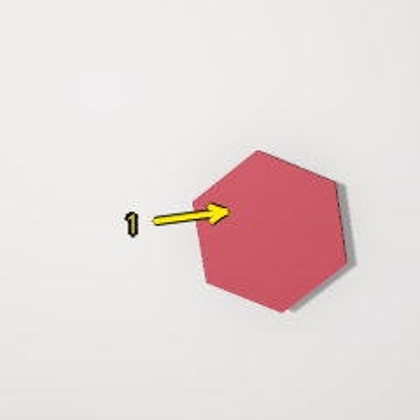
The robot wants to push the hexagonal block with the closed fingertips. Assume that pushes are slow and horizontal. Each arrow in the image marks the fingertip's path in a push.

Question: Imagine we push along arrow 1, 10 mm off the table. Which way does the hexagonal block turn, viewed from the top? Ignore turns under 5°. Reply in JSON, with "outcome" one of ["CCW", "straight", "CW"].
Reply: {"outcome": "CW"}
